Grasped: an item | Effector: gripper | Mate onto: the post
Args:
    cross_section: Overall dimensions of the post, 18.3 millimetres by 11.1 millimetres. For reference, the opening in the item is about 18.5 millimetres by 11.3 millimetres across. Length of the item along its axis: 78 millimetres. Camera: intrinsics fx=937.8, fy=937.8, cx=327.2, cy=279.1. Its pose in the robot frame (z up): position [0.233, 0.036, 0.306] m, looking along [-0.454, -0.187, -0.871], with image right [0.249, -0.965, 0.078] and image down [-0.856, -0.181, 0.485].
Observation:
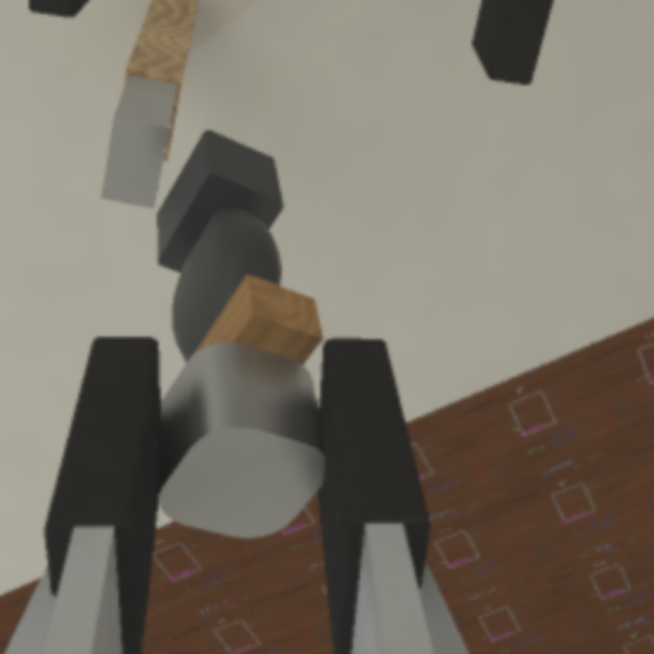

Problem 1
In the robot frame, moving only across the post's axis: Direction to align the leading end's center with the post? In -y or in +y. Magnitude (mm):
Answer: +y, 16.9 mm

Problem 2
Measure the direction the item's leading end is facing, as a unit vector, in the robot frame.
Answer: [0.15, 0.11, -0.98]

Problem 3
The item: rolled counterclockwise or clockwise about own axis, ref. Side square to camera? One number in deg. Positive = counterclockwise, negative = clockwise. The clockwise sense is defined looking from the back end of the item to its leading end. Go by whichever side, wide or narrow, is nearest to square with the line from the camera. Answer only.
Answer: -32

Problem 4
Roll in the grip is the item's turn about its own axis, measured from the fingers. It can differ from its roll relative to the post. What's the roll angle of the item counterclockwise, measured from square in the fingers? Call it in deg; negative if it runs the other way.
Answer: -27

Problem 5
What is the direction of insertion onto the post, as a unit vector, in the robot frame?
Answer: [0.00, 0.00, -1.00]

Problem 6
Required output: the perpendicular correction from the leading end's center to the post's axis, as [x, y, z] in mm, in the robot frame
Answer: [0.5, 16.9, 0.0]

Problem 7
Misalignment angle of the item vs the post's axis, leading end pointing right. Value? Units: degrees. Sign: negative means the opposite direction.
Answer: -6

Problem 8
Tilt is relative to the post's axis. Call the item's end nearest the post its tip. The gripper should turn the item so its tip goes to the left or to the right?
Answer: So the tip goes to the right.

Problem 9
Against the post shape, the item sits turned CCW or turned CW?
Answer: CW

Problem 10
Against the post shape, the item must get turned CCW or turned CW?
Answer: CCW

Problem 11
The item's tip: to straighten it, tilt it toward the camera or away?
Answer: Away, by 9°.

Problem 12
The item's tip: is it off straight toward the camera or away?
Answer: Toward, by 9°.

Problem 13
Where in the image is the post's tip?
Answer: x=134, y=163

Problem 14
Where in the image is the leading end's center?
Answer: x=215, y=187

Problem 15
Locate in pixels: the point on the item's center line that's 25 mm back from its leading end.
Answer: x=222, y=261

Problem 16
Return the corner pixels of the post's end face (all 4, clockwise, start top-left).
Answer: x=113, y=116, x=169, y=128, x=154, y=209, x=100, y=198

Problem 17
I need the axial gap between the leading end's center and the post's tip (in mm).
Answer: 2.5 mm

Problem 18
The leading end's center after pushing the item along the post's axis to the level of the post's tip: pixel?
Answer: x=215, y=182

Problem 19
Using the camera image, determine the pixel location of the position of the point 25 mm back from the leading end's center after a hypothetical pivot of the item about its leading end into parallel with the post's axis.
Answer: x=211, y=242

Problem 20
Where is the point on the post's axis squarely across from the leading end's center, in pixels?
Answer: x=133, y=168
